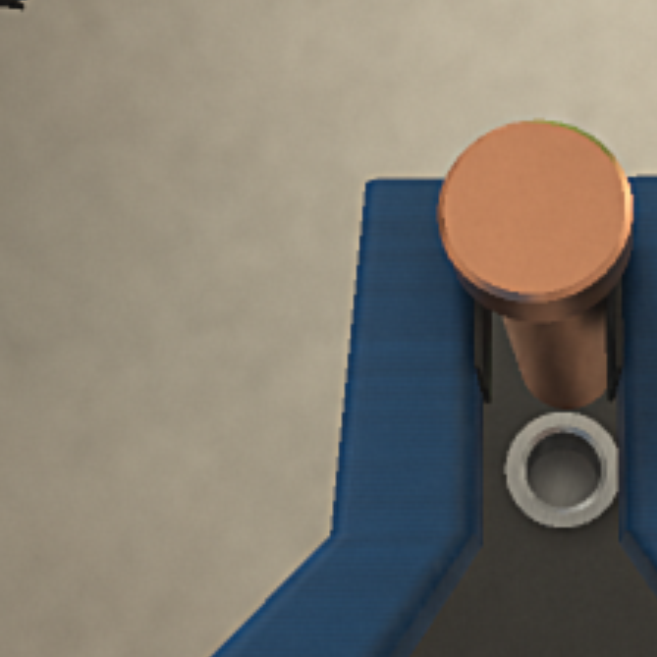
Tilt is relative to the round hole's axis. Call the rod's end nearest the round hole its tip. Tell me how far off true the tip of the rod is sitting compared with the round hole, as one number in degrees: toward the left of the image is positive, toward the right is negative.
-4°

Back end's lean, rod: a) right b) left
b

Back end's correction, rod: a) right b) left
a

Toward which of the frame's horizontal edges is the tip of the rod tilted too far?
Toward the bottom edge

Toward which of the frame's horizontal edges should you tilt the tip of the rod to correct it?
Toward the top edge

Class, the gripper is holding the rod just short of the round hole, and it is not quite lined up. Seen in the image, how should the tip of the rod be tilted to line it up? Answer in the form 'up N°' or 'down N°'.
up 4°

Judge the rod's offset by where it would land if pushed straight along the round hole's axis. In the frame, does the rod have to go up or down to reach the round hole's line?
It has to go down in the frame.

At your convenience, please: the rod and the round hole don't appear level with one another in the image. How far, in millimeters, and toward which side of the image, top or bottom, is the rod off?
Toward the top, 1 mm
